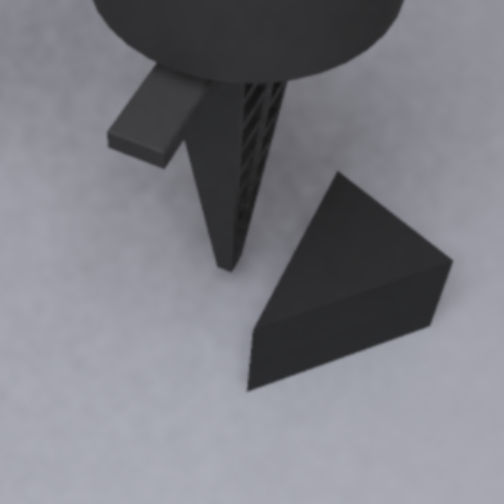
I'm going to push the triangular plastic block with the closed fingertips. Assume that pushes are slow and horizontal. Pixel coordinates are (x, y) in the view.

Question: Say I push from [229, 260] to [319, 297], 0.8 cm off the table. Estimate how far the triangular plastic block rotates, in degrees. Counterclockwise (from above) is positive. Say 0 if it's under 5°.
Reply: 0
